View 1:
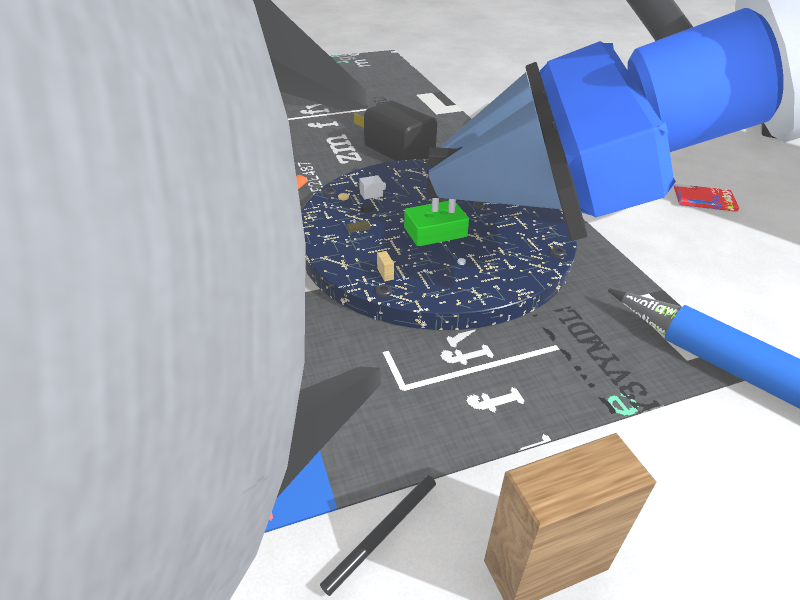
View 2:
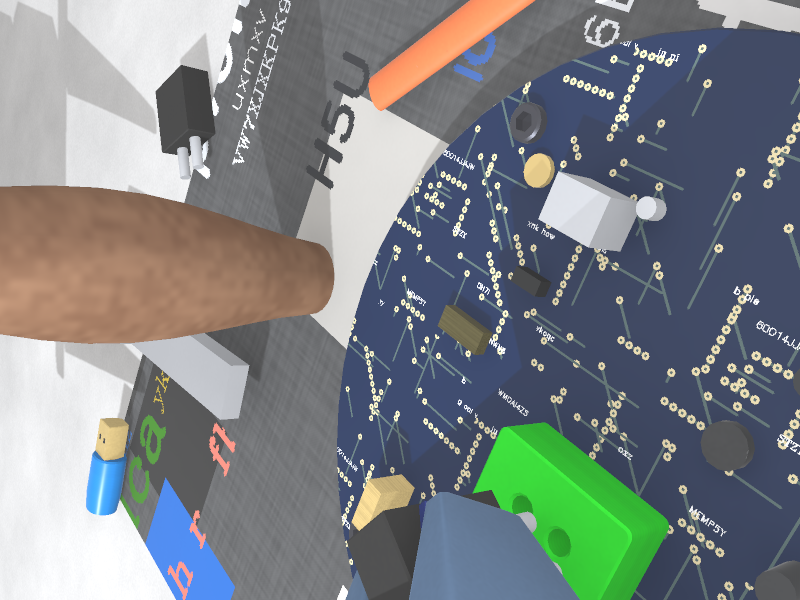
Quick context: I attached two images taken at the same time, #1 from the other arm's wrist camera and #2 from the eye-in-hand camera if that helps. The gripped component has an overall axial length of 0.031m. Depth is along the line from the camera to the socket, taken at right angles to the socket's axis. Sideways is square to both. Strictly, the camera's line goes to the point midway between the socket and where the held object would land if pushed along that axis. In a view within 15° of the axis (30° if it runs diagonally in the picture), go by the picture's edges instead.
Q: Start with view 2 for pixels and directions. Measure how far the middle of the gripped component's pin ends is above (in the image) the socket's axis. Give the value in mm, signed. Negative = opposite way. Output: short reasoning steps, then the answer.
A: Leading end at [540, 547], socket at [538, 526]
Gap along the axis ≈ 1.6 mm
Pushed straight in, it lands at [547, 545]
Its miss has a component of 20.9 px toward the bottom of the picture
Scale that way ≈ 6.94 px/mm
Offset = 20.9 / 6.94 = 3.0 mm
=> -3.0
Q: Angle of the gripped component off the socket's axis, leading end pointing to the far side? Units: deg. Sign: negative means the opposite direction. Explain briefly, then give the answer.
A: If it were straight, the gripped component would be seen about 40° from end-on
It's seen about 40° from end-on
Its rear end leans 40 - 40 = 0°
=> 0
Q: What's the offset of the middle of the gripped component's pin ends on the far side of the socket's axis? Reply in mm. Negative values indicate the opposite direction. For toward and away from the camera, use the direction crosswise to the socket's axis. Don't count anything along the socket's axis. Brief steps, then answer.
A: View 2: leading end at [540, 547], socket at [538, 526]
View 1: leading end at [443, 210], socket at [436, 213]
Let g be the gap along the axis, d the offset away from view 2's camera, and s the offset downward in view 2
s ≈ 3.0 mm
In view 2 it looks 0.5 mm out along the axis: 0.64 g + 0.77 d - 0.01 s = 0.5
In view 1 it looks 1.4 mm out along the axis: 0.85 g - 0.51 d - 0.12 s = 1.4
Solving: g = 1.7 mm, d = -0.7 mm
=> -0.7
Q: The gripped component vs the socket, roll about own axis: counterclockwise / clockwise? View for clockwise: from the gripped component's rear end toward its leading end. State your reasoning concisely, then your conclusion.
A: Across its leading end, its midline runs from [523, 513] to [558, 582]
Matched to the socket, that would run from [515, 523] to [567, 572]
So it's rolled about 25° clockwise
=> clockwise
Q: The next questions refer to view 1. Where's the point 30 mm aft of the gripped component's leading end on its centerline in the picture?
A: [447, 153]
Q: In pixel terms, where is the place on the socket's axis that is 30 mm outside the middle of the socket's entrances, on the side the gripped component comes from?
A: [440, 156]
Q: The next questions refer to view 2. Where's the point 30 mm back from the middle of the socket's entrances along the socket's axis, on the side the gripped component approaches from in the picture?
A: [392, 562]
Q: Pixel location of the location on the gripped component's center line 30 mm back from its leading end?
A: [391, 588]
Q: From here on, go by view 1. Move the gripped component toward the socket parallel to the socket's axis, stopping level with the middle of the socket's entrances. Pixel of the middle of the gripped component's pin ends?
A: [443, 213]
